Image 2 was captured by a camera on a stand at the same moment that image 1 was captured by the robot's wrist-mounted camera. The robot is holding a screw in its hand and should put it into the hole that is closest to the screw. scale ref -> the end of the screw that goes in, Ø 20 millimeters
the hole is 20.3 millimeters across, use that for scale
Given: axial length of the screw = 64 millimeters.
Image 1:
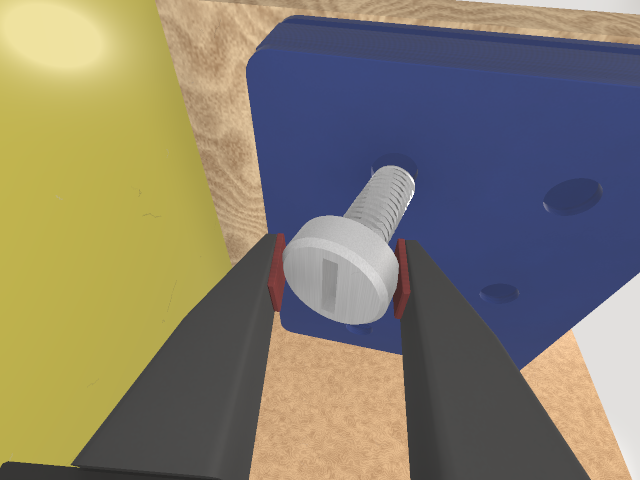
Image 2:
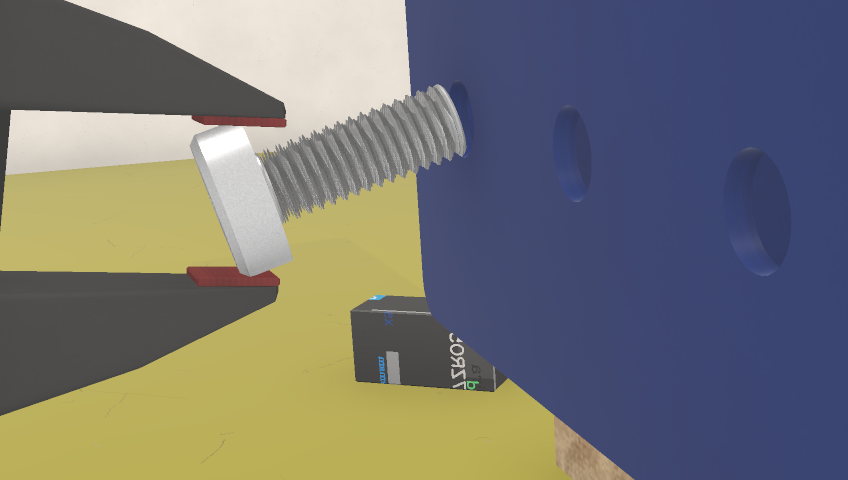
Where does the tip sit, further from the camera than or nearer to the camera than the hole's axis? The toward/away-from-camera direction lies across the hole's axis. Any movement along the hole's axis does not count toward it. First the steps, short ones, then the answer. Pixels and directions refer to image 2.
Image 2: tip at (452, 118), hole at (460, 118)
Image 1: tip at (393, 184), hole at (393, 172)
Let g be the gap along the axis, d the offset away from image 2's camera, and s the offset downward in image 2
s ≈ -0.2 mm
In image 2 it looks 2.1 mm out along the axis: 0.95 g + 0.31 d = 2.1
In image 1 it looks 5.1 mm out along the axis: 0.59 g - 0.8 d + 0.03 s = 5.1
Solving: g = 3.5 mm, d = -3.8 mm
Answer: nearer
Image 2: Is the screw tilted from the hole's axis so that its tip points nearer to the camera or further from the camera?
nearer
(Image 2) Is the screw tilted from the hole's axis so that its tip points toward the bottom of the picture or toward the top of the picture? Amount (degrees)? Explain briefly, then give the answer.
Tip at (452, 118)
50 mm back along its center line: (268, 188)
If it were straight, that would be at (259, 138)
The difference has a component of 51.5 px toward the bottom of the picture
At about 4.04 px/mm, that's 51.5 / 4.04 = 12.7 mm
Its back end leans asin(12.7 / 50) = 15° that way, so its tip points toward the top of the picture
Answer: up, 15°
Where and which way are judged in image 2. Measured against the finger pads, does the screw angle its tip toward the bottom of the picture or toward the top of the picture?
up
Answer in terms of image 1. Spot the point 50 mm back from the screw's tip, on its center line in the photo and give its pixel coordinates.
(347, 258)
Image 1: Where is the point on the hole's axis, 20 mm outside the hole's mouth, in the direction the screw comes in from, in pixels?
(390, 202)
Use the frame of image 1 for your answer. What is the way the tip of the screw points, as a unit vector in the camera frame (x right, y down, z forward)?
[0.46, -0.62, 0.64]
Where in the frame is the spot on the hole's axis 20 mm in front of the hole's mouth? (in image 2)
(386, 126)
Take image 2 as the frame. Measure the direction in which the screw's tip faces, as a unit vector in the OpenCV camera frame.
[0.92, -0.36, 0.15]
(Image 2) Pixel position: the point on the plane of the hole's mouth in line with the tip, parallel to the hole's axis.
(464, 117)
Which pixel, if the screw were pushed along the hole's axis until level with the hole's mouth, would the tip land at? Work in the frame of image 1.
(394, 179)
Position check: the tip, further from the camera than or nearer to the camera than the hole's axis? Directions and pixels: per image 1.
further
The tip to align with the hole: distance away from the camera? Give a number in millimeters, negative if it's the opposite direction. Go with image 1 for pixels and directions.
-3.7
